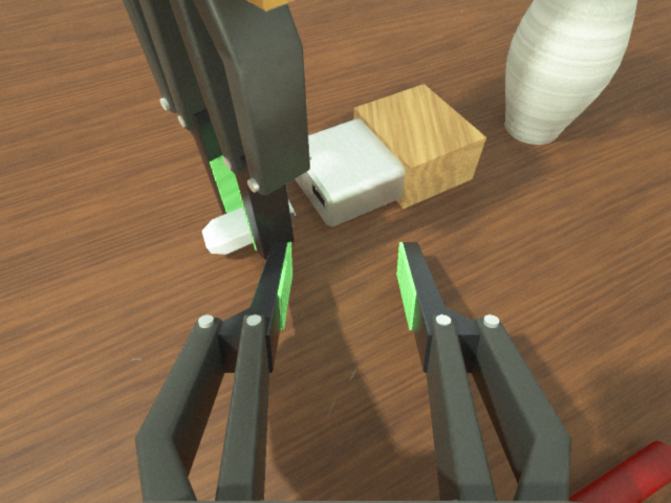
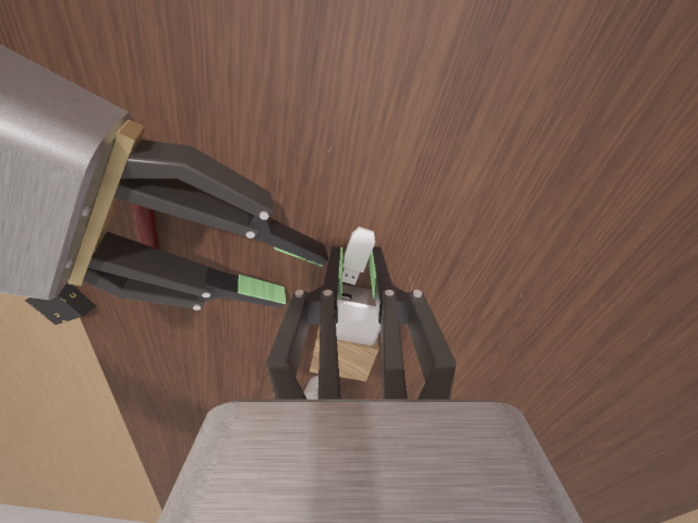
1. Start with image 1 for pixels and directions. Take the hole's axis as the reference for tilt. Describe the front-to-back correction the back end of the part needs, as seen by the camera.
Leaning toward the camera
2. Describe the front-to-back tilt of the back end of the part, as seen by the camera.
Leaning away from the camera
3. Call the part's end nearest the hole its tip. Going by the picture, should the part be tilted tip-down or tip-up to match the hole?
tip-down
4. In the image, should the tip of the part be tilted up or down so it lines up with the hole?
down
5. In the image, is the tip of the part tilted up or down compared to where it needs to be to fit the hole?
up
